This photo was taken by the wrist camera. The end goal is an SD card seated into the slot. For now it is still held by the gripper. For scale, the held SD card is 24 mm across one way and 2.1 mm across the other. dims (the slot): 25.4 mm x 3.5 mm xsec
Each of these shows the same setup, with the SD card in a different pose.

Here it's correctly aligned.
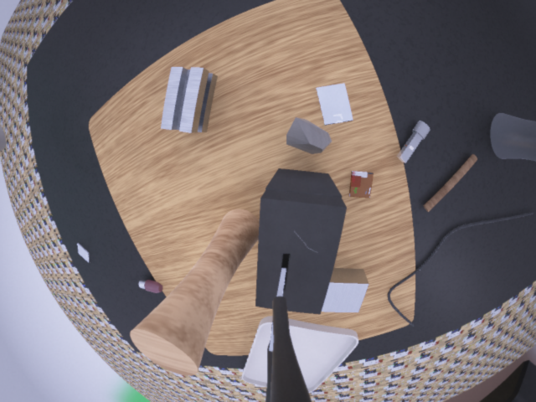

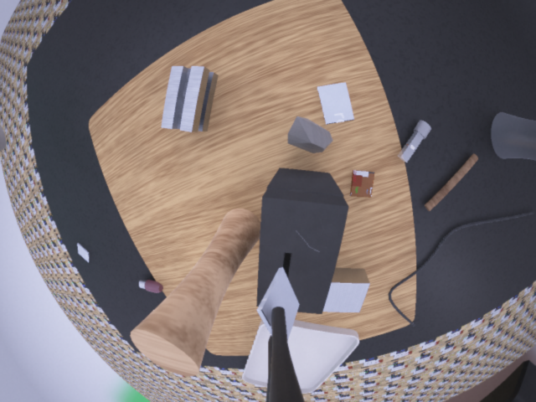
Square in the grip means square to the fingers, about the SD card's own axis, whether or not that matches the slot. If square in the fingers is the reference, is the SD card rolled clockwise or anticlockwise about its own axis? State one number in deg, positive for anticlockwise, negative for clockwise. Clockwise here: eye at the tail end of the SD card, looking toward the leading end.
28.3
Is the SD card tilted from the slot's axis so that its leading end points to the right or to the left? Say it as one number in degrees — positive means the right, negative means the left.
8.8
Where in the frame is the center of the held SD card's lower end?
[289, 286]
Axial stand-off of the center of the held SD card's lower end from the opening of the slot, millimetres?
11.7 mm

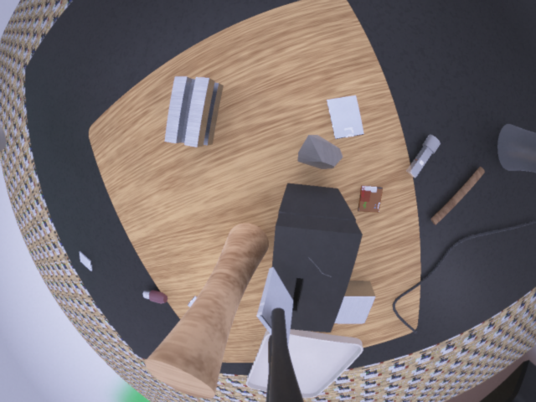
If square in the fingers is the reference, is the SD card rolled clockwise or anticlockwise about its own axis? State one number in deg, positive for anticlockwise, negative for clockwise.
30.5
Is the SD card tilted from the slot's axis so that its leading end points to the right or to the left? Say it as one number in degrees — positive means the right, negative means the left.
0.0
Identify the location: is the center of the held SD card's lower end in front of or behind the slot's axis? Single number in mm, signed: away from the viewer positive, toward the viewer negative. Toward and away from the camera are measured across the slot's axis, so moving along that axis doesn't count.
-11.7
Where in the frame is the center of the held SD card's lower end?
[281, 285]
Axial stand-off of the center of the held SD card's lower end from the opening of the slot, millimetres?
5.5 mm

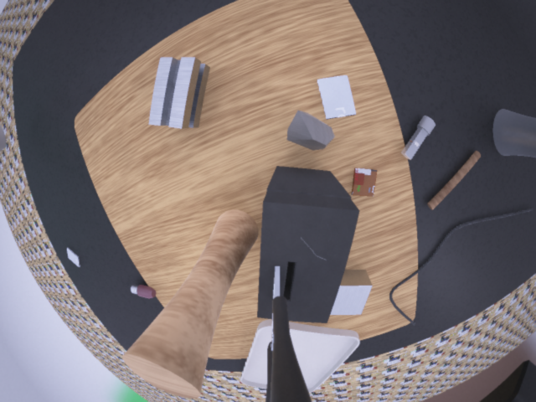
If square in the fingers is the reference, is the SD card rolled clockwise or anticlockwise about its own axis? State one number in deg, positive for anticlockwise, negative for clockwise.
1.5
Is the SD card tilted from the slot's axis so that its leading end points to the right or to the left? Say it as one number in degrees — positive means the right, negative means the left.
-4.0
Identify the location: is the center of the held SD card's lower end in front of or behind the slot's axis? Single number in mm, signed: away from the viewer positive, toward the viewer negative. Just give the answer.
1.3
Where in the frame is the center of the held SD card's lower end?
[276, 284]
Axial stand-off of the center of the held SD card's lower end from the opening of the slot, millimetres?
0.5 mm

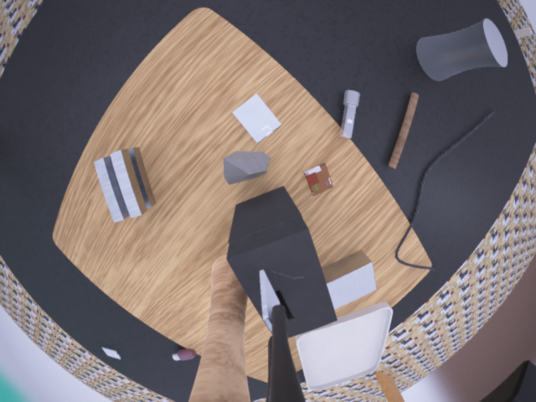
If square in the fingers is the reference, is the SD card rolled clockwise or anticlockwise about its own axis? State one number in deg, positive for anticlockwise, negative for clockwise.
24.1
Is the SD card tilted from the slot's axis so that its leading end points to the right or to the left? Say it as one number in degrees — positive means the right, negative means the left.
0.0
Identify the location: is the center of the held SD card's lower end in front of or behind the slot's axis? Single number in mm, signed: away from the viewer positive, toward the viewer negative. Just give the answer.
-18.1
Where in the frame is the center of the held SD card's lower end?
[270, 287]
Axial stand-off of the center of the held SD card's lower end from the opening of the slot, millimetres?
2.2 mm

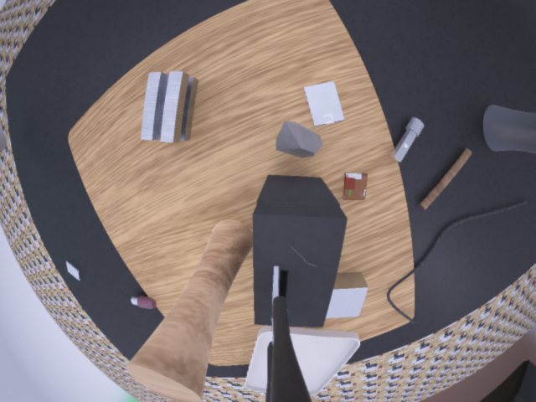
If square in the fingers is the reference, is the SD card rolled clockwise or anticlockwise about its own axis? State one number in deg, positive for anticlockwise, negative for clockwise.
5.3
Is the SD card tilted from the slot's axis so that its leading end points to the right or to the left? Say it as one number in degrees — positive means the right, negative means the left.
-1.8
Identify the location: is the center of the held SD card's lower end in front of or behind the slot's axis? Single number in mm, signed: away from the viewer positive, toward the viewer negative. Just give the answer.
-4.3
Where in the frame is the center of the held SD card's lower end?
[276, 284]
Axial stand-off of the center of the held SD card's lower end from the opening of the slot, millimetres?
0.7 mm

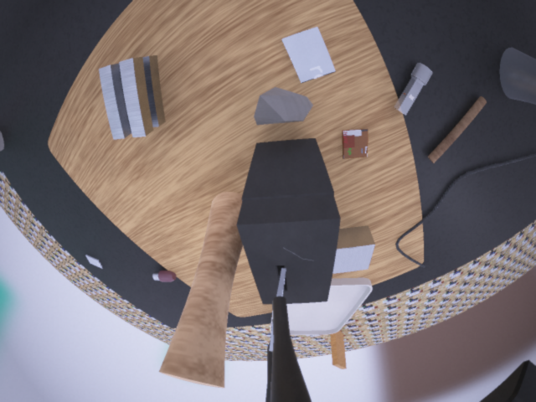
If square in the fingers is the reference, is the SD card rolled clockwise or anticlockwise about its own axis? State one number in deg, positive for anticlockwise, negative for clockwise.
0.4
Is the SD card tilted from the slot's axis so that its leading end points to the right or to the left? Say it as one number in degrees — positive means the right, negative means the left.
5.0
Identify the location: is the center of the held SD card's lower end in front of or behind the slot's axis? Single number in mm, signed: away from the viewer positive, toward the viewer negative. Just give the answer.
-2.2
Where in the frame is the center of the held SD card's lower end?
[281, 286]
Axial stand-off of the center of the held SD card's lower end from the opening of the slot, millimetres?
5.7 mm

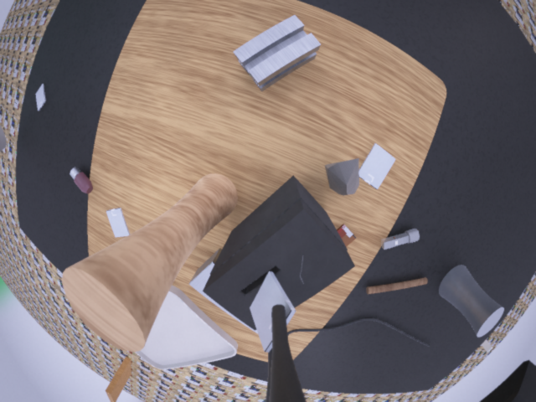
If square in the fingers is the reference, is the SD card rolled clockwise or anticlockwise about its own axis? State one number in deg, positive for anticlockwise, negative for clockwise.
-24.3
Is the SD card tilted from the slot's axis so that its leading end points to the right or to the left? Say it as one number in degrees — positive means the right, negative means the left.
-17.4
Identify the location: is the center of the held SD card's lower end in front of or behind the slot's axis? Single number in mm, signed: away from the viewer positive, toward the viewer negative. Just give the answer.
3.2
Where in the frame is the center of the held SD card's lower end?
[260, 290]
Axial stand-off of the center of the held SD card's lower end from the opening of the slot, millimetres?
3.2 mm
